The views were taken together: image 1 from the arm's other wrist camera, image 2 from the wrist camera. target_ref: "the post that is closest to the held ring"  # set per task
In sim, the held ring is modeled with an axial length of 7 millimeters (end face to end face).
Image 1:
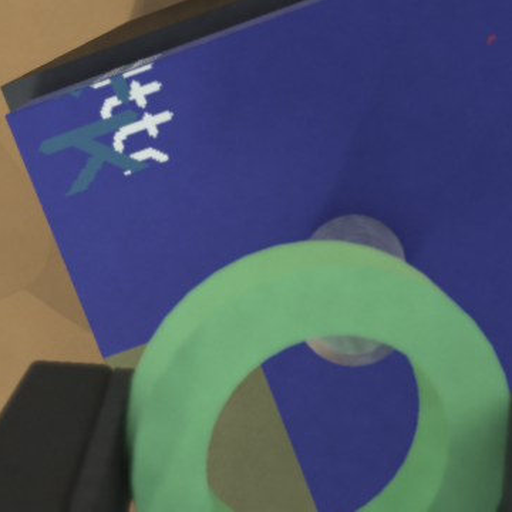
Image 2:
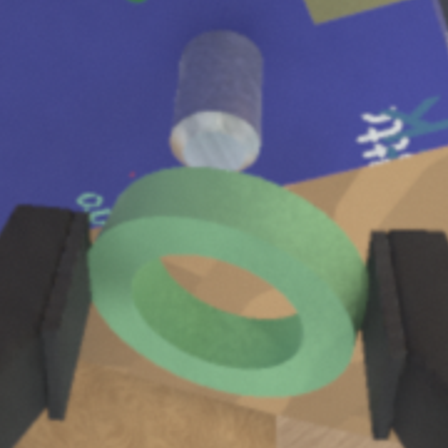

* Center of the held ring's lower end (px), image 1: [308, 417]
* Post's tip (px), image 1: [353, 315]
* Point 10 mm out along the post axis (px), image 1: [353, 354]
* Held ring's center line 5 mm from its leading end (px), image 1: [324, 445]
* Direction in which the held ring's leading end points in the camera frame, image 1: [-0.28, -0.14, 0.95]
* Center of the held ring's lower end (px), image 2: [237, 263]
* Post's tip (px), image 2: [214, 154]
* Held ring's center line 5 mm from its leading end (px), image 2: [221, 301]
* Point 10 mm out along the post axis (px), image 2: [208, 219]
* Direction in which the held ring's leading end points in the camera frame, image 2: [0.28, -0.55, 0.79]
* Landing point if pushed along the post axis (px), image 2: [243, 140]
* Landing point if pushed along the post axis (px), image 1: [315, 340]
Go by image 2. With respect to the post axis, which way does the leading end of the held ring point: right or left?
Right
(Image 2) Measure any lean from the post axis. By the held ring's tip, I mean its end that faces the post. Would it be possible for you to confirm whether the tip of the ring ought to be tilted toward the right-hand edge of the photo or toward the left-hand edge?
It ought to be tilted toward the left-hand edge.
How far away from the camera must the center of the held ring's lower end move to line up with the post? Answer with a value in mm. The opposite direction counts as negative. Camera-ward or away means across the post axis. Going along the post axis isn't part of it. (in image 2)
+2.4
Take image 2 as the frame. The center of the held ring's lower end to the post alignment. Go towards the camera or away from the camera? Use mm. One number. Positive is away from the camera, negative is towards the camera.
+2.4
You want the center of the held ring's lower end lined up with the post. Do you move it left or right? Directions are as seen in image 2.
Left
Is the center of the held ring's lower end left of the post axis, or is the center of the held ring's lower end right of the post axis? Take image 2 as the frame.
Right
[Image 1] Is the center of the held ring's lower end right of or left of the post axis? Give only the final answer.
Left
